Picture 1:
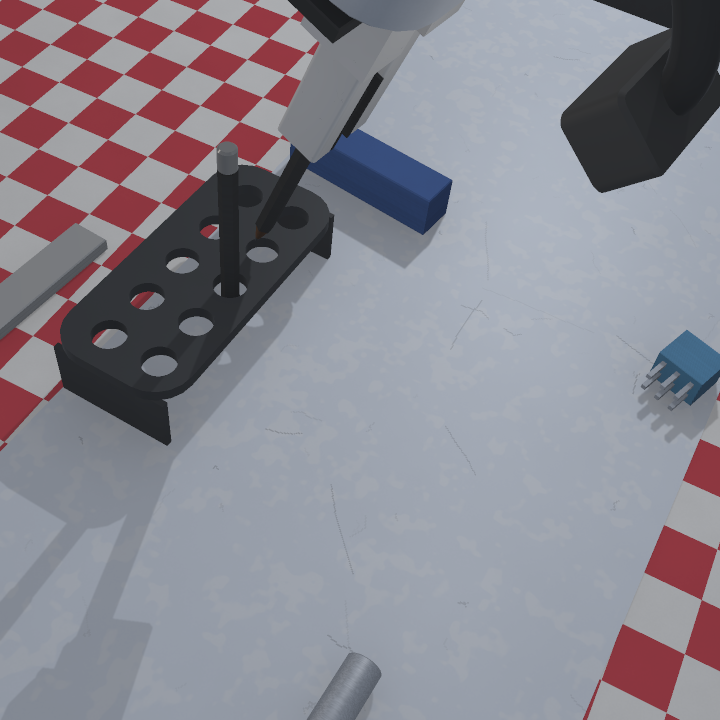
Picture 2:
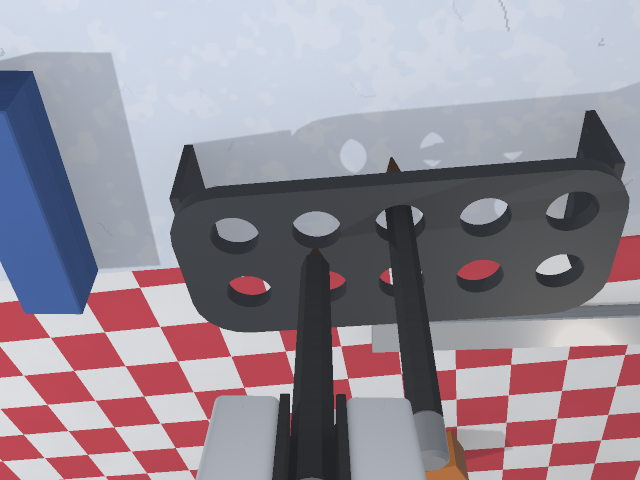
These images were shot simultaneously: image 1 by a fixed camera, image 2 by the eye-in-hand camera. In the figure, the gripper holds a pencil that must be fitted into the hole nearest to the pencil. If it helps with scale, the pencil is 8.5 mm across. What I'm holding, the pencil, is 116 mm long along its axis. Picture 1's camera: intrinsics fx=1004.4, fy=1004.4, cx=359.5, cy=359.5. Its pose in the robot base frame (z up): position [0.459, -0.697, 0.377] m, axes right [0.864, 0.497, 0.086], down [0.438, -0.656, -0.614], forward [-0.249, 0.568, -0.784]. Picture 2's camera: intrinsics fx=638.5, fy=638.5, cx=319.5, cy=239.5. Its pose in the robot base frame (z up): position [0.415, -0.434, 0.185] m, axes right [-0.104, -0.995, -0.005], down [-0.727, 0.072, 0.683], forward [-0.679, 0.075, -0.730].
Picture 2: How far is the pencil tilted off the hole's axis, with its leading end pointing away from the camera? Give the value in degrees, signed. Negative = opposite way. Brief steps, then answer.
Leading end at x=315, y=247
50 mm back along its center line: x=314, y=328
If it were straight, that would be at x=313, y=380
The difference has a component of 42.3 px toward the camera
At about 2.4 px/mm, that's 42.3 / 2.4 = 17.6 mm
Its back end leans asin(17.6 / 50) = 21° that way, so its leading end points away from the camera
=> 21

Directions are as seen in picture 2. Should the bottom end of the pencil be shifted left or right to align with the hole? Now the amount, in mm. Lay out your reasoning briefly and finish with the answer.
Leading end at x=315, y=247, hole at x=316, y=230
Gap along the axis ≈ 3.5 mm
Pushed straight in, it lands at x=315, y=240
Its miss has a component of 0.8 px left
Scale that way ≈ 3.13 px/mm
Offset = 0.8 / 3.13 = 0.3 mm
=> right, 0.3 mm

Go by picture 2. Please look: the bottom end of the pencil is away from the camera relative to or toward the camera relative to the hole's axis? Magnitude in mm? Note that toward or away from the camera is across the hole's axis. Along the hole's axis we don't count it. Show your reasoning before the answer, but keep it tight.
Picture 2: leading end at x=315, y=247, hole at x=316, y=230
Picture 1: leading end at x=255, y=240, hole at x=262, y=250
Let g be the gap along the axis, d the offset away from picture 2's camera, and s the offset to the right in picture 2
s ≈ -0.2 mm
In picture 2 it looks 5.4 mm out along the axis: 0.67 g + 0.74 d = 5.4
In picture 1 it looks -3.0 mm across the axis (right is positive): -0.77 d - 0.64 s = -3.0
Solving: g = 3.6 mm, d = 4.1 mm
=> away, 4.1 mm
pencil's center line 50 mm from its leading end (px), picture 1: x=288, y=182
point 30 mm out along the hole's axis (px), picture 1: x=263, y=202
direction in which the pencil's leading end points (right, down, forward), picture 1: [-0.36, 0.39, 0.84]
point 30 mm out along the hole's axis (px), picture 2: x=315, y=302
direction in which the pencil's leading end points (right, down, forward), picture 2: [0.00, -0.38, 0.92]
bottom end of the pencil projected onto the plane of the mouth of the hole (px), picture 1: x=255, y=245

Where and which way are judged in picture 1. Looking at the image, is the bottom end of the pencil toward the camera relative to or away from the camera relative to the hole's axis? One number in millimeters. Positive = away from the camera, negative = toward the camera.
2.8

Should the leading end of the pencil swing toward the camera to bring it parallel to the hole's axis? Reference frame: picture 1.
yes

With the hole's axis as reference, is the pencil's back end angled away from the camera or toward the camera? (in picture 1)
toward
